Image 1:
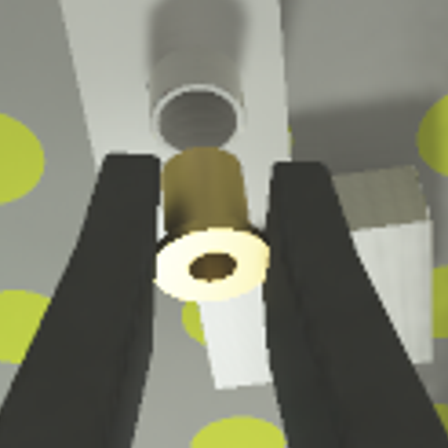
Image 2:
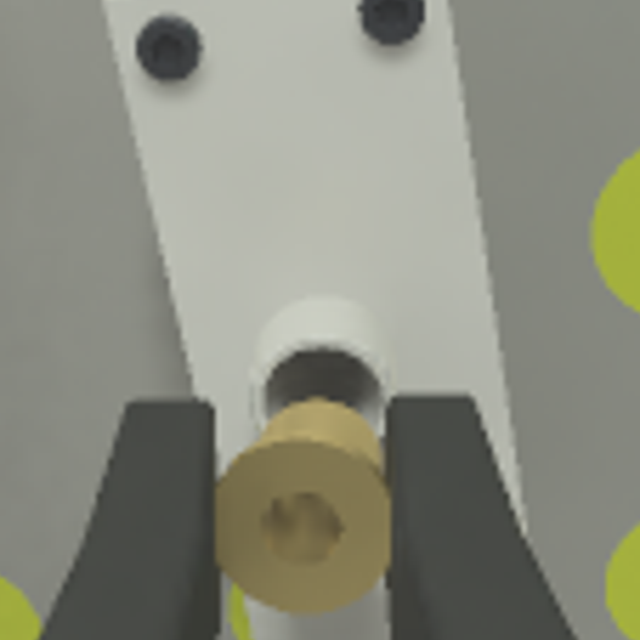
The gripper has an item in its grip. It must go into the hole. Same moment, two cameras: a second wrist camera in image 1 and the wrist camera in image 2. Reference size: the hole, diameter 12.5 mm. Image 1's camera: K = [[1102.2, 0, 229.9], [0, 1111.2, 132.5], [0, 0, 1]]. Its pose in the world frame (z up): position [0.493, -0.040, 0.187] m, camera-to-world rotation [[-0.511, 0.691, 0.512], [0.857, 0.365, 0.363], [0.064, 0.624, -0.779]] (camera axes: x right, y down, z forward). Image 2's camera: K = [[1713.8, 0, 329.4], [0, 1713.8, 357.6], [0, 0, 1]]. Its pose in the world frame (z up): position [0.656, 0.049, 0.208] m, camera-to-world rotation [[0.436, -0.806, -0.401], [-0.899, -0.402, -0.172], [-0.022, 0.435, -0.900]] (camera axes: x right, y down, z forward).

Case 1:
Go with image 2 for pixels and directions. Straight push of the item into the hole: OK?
Not yet. Swing the item's back end 4° right and 8° away from the camera, pivoting on its leading end. Then guide it straight in.
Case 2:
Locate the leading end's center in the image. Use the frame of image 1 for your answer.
[201, 174]
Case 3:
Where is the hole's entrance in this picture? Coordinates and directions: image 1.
[197, 122]
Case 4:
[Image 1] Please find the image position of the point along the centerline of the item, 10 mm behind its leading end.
[208, 228]
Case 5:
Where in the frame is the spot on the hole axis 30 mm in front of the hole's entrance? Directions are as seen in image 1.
[206, 261]
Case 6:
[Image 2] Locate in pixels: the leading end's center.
[319, 460]
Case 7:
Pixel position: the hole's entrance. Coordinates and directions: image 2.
[322, 401]
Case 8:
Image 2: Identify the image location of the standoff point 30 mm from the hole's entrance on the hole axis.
[313, 560]
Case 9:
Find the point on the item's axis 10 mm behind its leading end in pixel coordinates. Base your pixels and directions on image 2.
[309, 499]
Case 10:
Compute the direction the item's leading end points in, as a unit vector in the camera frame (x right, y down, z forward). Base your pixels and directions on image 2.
[0.08, -0.30, 0.95]
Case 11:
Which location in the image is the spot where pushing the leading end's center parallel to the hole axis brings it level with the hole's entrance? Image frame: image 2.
[322, 401]
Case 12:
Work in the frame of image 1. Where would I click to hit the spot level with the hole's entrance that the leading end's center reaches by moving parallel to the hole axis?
[197, 122]
